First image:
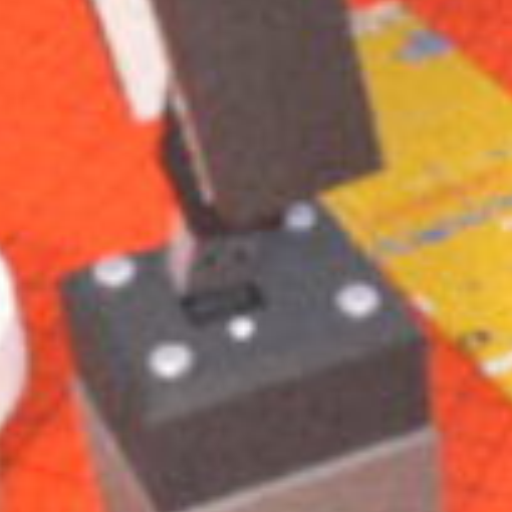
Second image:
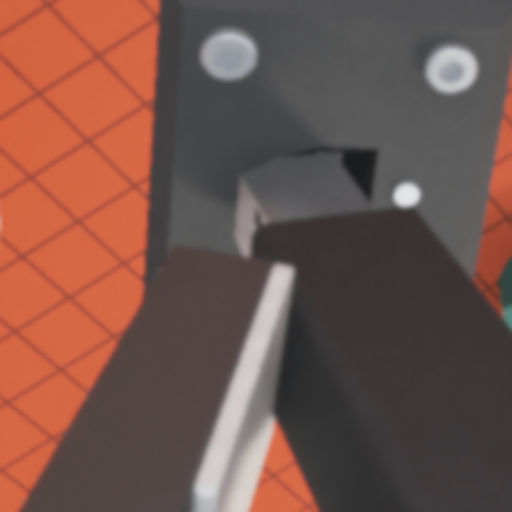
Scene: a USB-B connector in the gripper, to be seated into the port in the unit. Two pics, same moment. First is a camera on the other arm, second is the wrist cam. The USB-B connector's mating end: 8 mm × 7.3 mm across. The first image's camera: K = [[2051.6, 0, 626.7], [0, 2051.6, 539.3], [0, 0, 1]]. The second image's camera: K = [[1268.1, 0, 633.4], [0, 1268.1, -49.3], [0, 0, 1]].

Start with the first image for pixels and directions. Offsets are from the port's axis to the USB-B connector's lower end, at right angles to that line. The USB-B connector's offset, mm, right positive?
-1 mm

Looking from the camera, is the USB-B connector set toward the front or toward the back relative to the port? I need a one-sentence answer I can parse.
It is set toward the back.

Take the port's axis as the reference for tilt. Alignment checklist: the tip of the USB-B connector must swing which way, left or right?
right

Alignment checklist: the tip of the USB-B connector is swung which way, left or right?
left

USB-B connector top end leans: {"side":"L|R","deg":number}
{"side":"R","deg":12}

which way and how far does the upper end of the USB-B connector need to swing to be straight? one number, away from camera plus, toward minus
+14°
